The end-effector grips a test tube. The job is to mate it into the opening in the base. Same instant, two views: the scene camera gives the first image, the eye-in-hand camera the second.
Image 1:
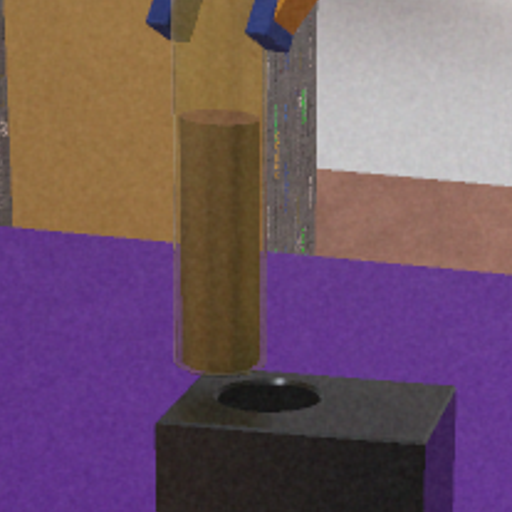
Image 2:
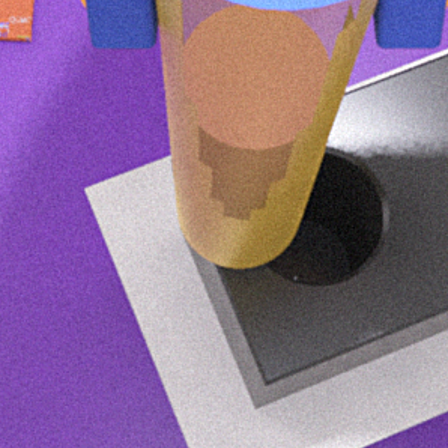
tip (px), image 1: (220,364)
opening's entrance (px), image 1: (269,395)
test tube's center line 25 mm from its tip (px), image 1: (220,287)
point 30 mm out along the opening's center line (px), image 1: (269,301)
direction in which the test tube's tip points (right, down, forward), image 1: [-0.09, 0.94, 0.33]
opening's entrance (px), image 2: (316,214)
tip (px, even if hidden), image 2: (238,208)
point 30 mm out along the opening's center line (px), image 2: (330,176)
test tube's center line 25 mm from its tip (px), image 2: (242,176)
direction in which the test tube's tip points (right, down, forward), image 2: [-0.06, 0.17, 0.98]
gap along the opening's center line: 6.5 mm
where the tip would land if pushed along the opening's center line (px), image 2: (238,216)
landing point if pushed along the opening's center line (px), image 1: (220,384)

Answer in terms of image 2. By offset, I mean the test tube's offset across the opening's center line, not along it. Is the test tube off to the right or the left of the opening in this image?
The left

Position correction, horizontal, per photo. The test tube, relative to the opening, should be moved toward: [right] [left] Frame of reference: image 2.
Right

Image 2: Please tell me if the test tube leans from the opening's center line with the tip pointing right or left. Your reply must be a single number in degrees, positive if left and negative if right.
1

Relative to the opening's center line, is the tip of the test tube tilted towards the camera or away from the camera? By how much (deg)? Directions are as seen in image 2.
0°

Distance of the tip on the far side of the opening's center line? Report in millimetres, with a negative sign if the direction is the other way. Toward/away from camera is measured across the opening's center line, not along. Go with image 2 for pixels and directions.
-4.2
